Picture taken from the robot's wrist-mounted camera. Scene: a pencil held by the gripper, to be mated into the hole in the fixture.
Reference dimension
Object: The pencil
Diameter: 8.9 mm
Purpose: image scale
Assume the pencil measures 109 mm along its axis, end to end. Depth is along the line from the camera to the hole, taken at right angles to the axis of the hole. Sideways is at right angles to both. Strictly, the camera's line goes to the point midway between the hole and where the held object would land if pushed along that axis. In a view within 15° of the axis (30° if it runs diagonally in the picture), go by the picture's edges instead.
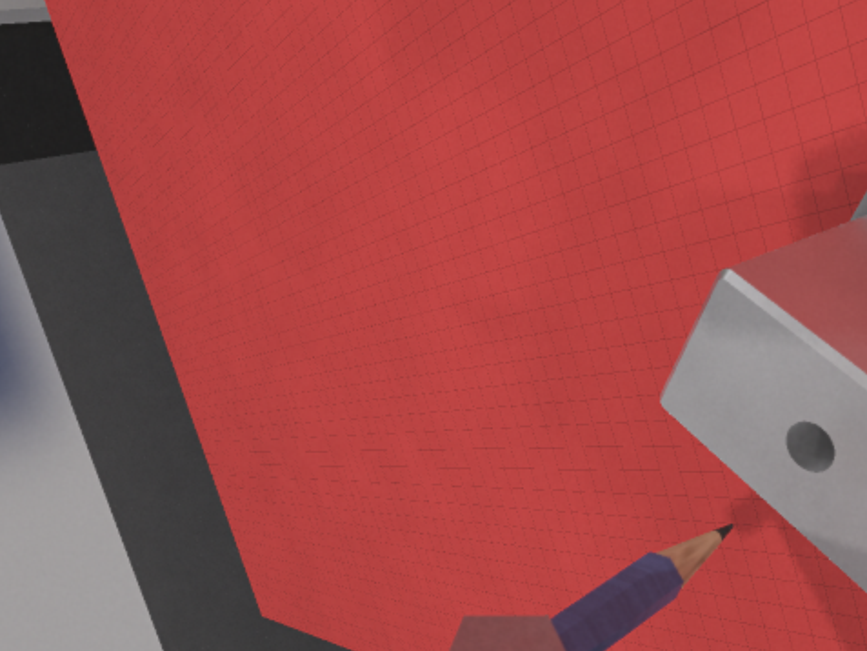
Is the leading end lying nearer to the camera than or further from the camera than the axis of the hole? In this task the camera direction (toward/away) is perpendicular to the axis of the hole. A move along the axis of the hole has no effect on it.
further
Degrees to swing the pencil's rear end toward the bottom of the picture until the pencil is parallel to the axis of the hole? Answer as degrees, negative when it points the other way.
-1
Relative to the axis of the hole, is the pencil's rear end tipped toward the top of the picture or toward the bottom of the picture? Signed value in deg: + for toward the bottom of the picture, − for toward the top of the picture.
1
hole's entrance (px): (809, 447)
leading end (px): (731, 525)
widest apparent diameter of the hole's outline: 56 px
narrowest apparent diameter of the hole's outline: 43 px
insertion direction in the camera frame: [0.75, -0.31, 0.58]
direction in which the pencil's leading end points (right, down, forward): [0.74, -0.33, 0.59]
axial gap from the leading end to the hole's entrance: 17.9 mm
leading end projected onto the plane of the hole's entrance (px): (787, 489)
